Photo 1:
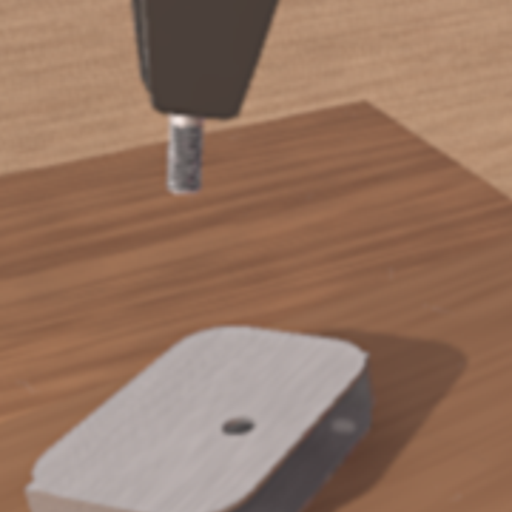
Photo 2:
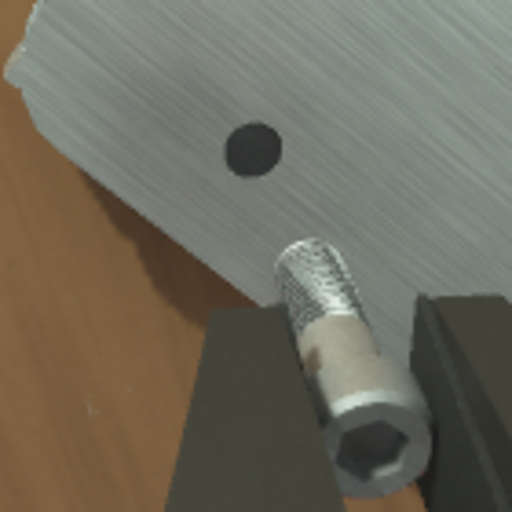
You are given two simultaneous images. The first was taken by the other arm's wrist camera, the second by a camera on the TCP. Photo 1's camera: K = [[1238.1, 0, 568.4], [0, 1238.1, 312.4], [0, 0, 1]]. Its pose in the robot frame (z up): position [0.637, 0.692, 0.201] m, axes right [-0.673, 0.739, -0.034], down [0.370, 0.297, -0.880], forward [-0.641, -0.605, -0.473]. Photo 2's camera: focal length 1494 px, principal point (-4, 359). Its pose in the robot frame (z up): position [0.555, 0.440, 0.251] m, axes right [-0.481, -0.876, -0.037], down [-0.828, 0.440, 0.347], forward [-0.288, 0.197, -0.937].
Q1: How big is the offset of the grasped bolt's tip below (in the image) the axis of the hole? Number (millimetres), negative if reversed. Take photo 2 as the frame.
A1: -2.1
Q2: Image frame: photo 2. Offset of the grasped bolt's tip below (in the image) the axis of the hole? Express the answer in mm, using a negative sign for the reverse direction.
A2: -2.1
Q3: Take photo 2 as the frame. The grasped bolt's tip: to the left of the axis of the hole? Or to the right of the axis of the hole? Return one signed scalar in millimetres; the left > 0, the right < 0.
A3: 2.7
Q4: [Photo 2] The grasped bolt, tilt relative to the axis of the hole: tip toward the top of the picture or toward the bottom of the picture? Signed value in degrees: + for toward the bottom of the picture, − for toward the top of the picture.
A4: -12
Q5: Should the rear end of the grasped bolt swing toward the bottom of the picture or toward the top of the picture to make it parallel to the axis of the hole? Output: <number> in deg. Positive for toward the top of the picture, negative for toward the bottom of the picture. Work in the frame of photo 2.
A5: 12
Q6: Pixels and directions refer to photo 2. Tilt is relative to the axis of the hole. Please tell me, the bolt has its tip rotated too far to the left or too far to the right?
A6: Too far to the left.
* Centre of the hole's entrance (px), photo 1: (238, 426)
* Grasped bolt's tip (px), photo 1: (184, 188)
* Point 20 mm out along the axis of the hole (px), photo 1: (226, 361)
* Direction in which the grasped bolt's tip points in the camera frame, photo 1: [-0.15, 0.91, 0.38]
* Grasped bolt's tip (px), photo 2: (308, 269)
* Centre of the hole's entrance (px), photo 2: (253, 151)
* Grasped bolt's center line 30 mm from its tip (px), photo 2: (362, 423)
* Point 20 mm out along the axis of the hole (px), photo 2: (271, 182)
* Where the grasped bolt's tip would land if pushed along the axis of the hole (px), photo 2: (237, 138)
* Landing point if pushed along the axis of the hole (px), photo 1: (231, 433)
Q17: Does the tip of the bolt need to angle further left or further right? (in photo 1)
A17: Further right
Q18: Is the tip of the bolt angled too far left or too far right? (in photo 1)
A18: Too far left
